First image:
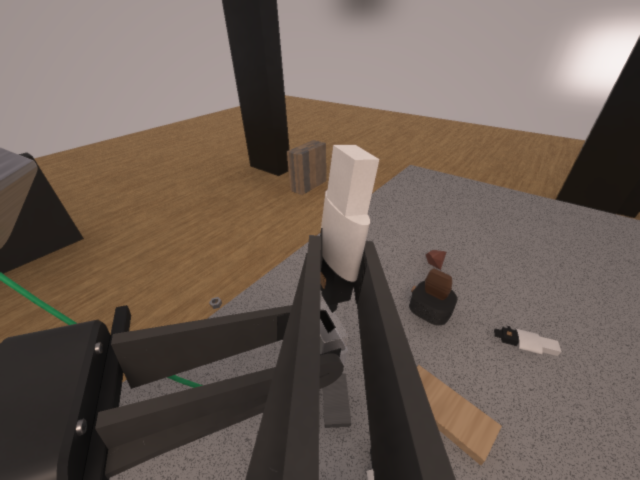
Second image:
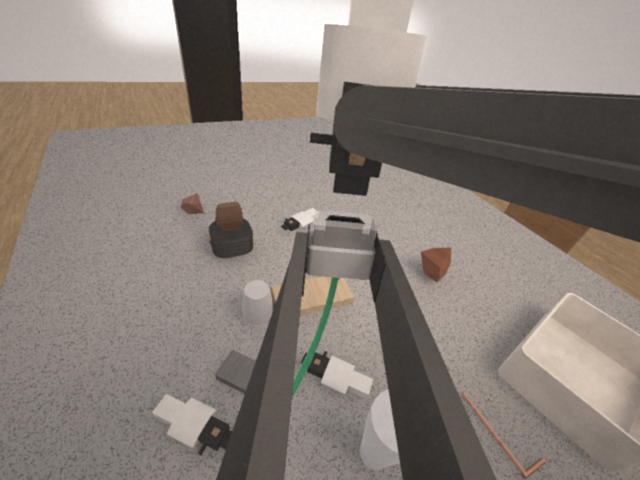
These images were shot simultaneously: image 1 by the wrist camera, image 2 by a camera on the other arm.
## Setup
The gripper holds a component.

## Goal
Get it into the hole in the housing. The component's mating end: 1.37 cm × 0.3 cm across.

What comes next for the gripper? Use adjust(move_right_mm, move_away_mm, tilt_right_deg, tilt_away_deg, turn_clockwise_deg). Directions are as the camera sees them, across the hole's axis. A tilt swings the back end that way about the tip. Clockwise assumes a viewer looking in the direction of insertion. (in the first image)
adjust(-0.1, 0.1, 0, 0, 0)
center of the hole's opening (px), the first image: (326, 319)
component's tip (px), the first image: (329, 303)
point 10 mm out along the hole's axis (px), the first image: (328, 305)
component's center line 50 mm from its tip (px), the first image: (344, 213)
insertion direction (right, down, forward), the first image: [-0.11, 0.84, 0.53]
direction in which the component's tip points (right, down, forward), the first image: [-0.11, 0.84, 0.53]
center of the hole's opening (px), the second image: (344, 219)
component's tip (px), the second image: (349, 193)
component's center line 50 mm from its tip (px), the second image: (373, 44)
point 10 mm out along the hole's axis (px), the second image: (348, 197)
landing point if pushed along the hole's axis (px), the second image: (345, 219)
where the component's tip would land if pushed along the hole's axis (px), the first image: (326, 319)
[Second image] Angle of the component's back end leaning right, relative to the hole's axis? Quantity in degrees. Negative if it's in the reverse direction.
0
